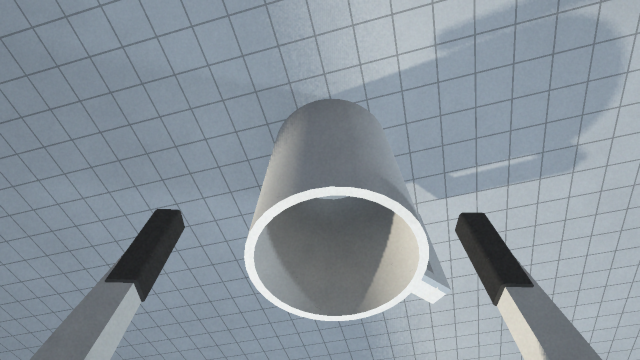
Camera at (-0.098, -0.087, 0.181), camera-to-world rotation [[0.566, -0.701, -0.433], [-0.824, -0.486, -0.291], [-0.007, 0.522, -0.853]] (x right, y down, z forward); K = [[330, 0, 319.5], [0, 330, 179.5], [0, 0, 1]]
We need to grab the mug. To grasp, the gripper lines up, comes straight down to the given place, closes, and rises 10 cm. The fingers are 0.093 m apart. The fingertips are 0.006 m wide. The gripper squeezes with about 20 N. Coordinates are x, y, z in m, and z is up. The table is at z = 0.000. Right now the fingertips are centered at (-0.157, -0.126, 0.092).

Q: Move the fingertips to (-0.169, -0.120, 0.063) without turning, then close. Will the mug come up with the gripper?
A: No
